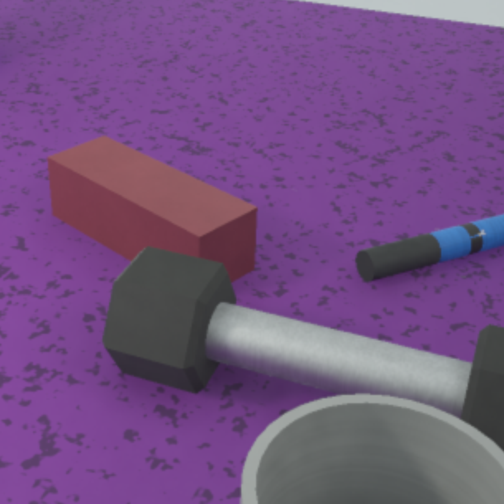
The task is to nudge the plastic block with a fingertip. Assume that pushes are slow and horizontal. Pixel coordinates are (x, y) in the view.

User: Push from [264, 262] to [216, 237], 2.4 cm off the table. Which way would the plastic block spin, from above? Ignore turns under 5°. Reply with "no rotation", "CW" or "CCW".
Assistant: no rotation
